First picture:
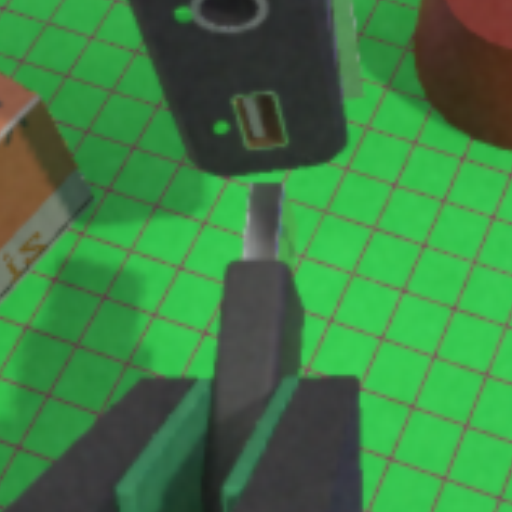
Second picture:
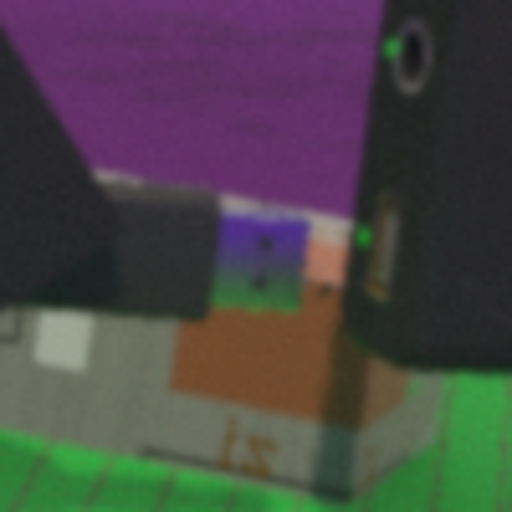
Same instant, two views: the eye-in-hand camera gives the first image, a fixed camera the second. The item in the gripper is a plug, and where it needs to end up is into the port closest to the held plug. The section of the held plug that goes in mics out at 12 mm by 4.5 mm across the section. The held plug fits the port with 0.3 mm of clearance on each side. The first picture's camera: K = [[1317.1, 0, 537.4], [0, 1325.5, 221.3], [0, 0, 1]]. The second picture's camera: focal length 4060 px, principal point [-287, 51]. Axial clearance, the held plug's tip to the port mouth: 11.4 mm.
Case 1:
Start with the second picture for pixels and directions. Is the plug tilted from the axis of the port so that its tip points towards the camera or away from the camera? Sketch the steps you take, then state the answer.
If it were straight, the plug would be seen about 63° from end-on
It's seen about 72° from end-on
Its back end leans 72 - 63 = 9° away from the camera, so its tip points towards the camera
So: towards
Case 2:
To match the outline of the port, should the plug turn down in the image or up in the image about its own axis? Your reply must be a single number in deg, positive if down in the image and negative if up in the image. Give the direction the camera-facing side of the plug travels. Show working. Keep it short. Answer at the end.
Across its tip, its midline runs from [295, 309] to [307, 215]
Matched to the port, that would run from [295, 309] to [308, 216]
So it's rolled about 1° up in the image
So: 1
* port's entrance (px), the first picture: [260, 121]
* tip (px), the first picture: [274, 203]
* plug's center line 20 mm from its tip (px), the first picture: [261, 344]
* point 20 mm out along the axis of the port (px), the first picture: [271, 252]
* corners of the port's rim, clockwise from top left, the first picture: [234, 97], [272, 93], [285, 144], [249, 148]
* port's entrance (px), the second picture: [383, 246]
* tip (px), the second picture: [301, 262]
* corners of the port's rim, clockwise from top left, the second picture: [382, 193], [400, 202], [385, 299], [368, 289]
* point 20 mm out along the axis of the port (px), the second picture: [240, 238]
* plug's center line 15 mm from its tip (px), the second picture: [186, 253]
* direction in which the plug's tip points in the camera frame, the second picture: [0.98, 0.08, 0.16]
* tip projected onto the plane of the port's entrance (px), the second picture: [383, 266]
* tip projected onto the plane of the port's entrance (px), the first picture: [268, 131]
